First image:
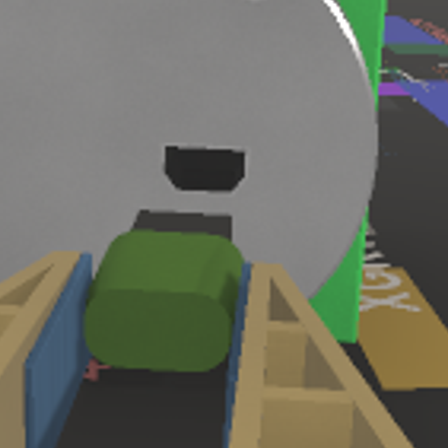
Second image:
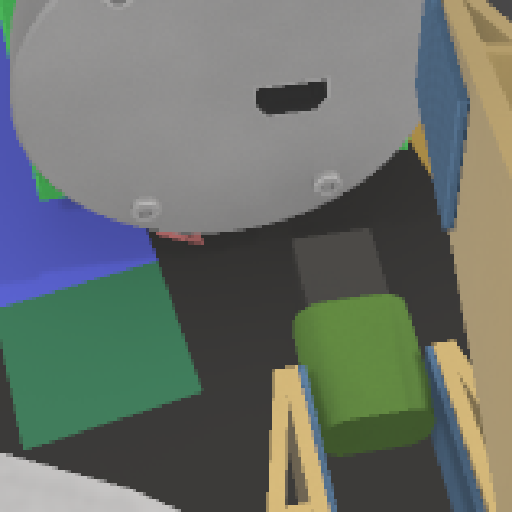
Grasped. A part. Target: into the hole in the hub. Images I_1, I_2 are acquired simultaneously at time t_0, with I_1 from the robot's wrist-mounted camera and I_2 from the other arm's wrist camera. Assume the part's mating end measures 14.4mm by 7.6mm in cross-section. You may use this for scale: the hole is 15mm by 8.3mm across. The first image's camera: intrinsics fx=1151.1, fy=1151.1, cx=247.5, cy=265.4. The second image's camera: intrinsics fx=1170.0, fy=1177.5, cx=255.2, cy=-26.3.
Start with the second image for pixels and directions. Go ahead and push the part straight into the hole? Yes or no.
Yes. It's lined up and straight, so push it straight in.
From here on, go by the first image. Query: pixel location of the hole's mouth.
[204, 169]
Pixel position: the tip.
[185, 235]
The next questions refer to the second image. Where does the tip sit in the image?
[330, 245]
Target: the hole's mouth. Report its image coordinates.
[291, 98]
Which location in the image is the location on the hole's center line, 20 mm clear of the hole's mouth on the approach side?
[310, 171]
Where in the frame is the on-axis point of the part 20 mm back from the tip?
[354, 340]
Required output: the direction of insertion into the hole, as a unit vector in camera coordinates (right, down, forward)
[-0.16, -0.62, 0.77]
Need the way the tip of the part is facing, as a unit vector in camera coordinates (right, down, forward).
[-0.16, -0.62, 0.76]
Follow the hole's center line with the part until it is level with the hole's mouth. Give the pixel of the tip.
[291, 98]
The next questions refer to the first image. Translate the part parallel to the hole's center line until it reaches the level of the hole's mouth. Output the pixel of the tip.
[204, 169]
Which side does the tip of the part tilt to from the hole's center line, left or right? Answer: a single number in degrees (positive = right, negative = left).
0
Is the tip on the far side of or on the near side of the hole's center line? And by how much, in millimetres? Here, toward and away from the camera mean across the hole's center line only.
Near side, 0.1 mm
